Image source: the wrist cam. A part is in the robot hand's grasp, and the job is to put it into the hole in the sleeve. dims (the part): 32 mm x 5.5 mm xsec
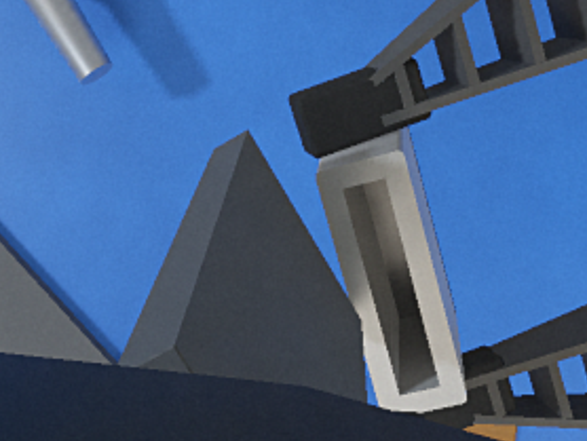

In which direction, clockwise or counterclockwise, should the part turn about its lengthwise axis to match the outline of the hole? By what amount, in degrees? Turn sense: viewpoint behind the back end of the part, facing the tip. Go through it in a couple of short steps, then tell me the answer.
Across its tip, its midline runs from (272, 245) to (306, 226)
Matched to the hole, that would run from (270, 240) to (308, 230)
So it's rolled about 14° counterclockwise
Final answer: Clockwise, 14 degrees

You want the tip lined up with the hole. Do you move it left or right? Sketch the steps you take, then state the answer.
Tip at (289, 235), hole at (392, 290)
Gap along the axis ≈ 4.0 mm
Pushed straight in, it lands at (291, 228)
Its miss has a component of 109.2 px left
Scale that way ≈ 6.96 px/mm
Offset = 109.2 / 6.96 = 15.7 mm
Final answer: Right

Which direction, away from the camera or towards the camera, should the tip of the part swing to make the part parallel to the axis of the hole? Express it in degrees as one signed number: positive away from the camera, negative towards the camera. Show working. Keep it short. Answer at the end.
If it were straight, the part would be seen about 17° from end-on
It's seen about 16° from end-on
Its back end leans 17 - 16 = 1° towards the camera, so its tip points away from the camera
Final answer: -1

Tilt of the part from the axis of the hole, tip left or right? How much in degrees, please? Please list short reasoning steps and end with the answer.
Tip at (289, 235)
50 mm back along its center line: (273, 365)
If it were straight, that would be at (248, 367)
The difference has a component of 24.4 px right
At about 9.71 px/mm, that's 24.4 / 9.71 = 2.5 mm
Its back end leans asin(2.5 / 50) = 3° that way, so its tip points left
Final answer: Left, 3 degrees

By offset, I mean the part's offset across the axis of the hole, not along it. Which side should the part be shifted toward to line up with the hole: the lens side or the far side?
the far side

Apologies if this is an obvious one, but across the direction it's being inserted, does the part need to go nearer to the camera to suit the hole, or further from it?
further
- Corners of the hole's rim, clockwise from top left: (342, 189), (385, 178), (440, 386), (399, 395)
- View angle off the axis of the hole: 18 degrees
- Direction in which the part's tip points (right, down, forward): [0.09, -0.31, 0.95]
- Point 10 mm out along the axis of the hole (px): (392, 312)
